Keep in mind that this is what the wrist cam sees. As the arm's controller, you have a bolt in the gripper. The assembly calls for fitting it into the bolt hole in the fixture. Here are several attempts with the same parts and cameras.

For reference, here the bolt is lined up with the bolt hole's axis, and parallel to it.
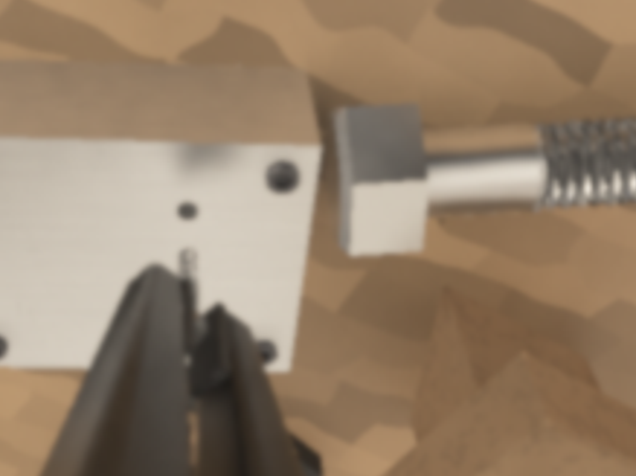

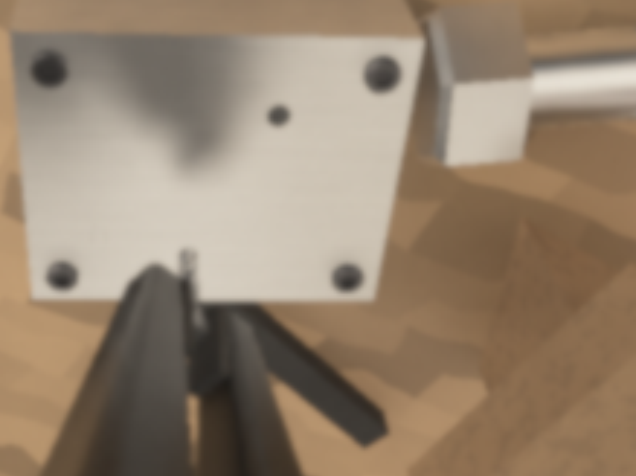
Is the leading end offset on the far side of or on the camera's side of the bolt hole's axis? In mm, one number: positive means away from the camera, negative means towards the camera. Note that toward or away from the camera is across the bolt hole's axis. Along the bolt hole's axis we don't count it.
14.9
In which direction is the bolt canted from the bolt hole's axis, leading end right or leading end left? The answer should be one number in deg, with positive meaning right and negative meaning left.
2
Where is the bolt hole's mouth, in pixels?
(278, 116)

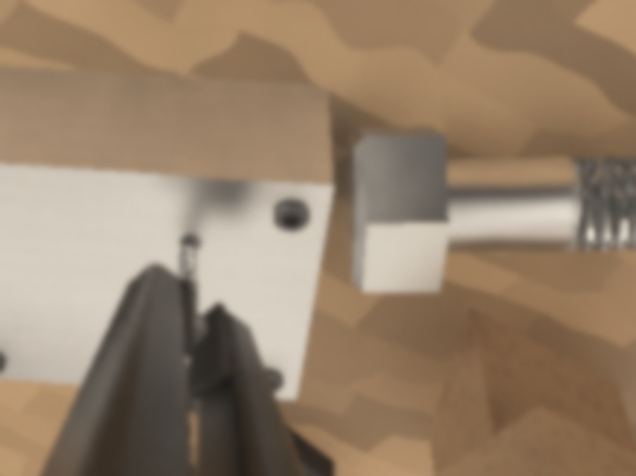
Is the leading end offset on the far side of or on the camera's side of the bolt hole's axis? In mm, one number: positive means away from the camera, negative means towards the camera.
1.1
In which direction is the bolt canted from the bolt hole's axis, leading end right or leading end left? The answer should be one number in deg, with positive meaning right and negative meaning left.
-4
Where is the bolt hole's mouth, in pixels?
(190, 243)

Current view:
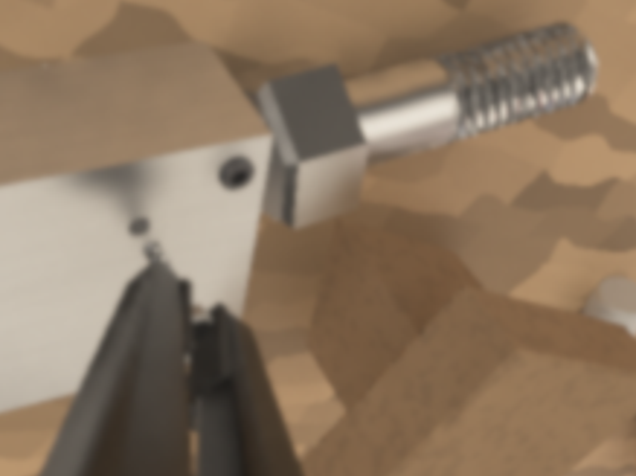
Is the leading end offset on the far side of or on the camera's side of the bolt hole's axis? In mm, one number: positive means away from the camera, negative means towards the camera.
3.6
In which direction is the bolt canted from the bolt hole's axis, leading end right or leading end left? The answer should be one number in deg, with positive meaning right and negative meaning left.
-2
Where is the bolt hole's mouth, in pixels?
(139, 227)

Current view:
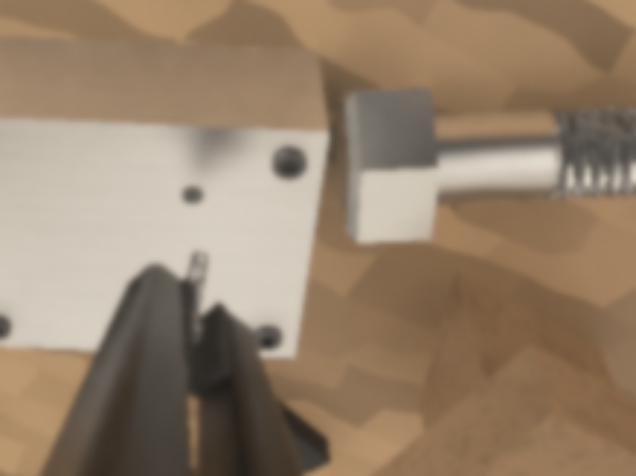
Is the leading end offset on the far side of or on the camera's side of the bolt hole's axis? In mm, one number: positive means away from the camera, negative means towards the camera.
3.3
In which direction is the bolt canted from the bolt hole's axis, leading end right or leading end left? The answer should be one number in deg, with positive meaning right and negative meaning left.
6
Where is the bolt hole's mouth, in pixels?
(192, 195)

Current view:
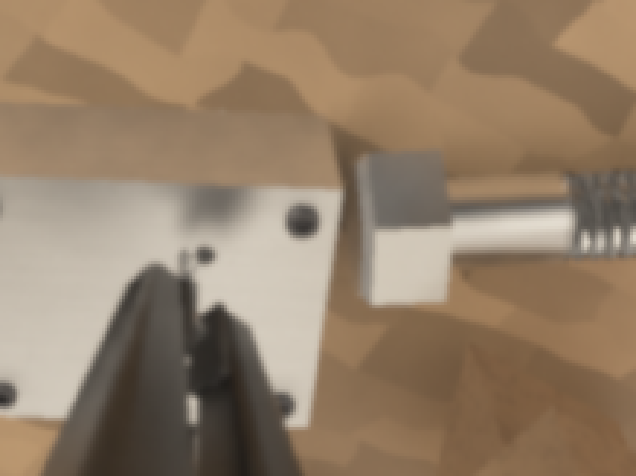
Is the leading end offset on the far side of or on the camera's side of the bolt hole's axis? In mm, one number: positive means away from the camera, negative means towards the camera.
-2.6
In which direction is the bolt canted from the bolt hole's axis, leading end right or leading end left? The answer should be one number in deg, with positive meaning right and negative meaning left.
-2
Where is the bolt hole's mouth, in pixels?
(204, 255)
